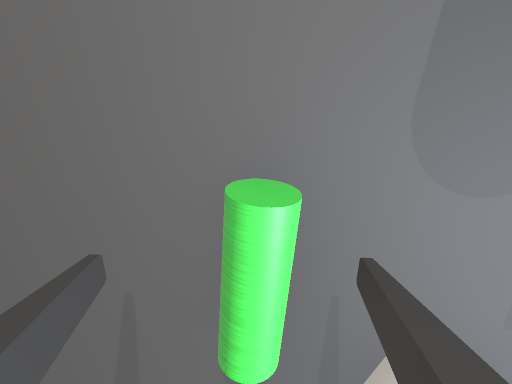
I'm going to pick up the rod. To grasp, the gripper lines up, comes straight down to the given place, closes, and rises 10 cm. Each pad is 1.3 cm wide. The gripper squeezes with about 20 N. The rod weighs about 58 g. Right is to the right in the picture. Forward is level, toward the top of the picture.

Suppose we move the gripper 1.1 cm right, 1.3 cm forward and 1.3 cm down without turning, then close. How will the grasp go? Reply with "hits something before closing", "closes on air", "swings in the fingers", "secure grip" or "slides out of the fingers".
secure grip

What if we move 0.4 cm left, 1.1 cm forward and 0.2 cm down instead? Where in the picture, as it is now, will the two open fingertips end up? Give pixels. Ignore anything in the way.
(89, 241) and (348, 243)

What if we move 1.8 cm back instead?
(112, 302) and (352, 305)

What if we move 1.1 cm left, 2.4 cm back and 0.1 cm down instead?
(89, 311) and (323, 314)
